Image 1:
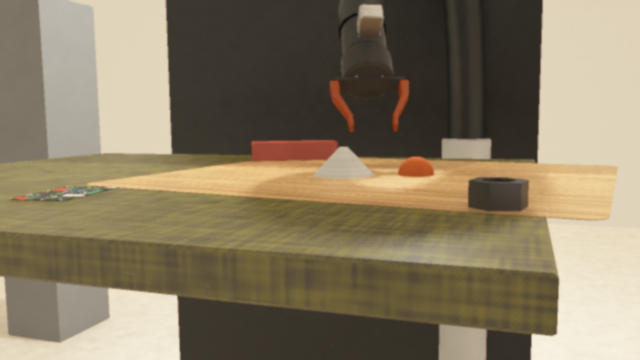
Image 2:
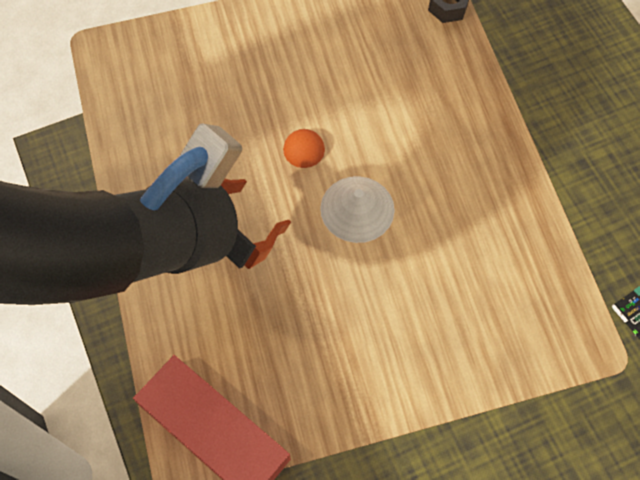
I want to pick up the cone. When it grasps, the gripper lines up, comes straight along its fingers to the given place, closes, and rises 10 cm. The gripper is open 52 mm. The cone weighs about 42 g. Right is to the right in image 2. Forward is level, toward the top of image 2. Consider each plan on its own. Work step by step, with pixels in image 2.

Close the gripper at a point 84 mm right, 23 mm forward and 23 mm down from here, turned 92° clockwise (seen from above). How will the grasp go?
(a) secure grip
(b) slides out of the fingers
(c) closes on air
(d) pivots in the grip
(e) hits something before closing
Open fingertips: [337, 211] and [378, 177]
Their height above the table: 28 mm
Way in: clear.
The fingers overlap it by 5 mm from their tips.
They meet a corner or a slope.
That's too steep for friction to hold.
Answer: b

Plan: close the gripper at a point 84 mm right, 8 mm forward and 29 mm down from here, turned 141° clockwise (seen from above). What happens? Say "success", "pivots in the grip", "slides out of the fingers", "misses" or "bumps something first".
Open fingertips: [329, 209] and [386, 214]
Their height above the table: 23 mm
Way in: clear.
The fingers overlap it by 20 mm from their tips.
They meet a corner or a slope.
That's too steep for friction to hold.
Answer: slides out of the fingers

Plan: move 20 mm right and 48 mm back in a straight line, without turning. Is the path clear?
Path of the gripper's tip: [264, 205] to [286, 255]
Height above the table: 51 mm to 51 mm
Nothing is in the way.
Answer: Yes
